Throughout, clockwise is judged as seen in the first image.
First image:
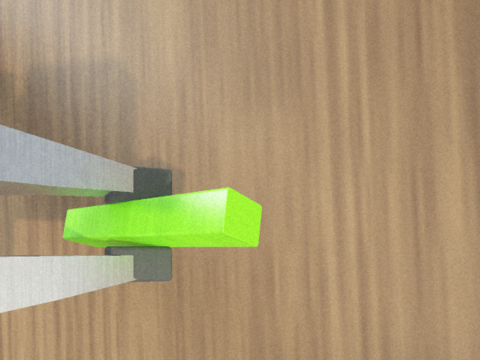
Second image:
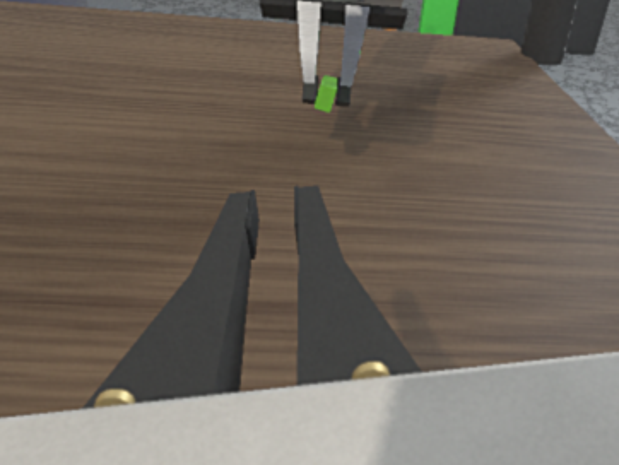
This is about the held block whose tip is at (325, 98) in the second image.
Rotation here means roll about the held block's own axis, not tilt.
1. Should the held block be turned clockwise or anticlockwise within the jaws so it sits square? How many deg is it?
11 degrees anticlockwise
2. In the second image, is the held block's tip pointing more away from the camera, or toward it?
Toward
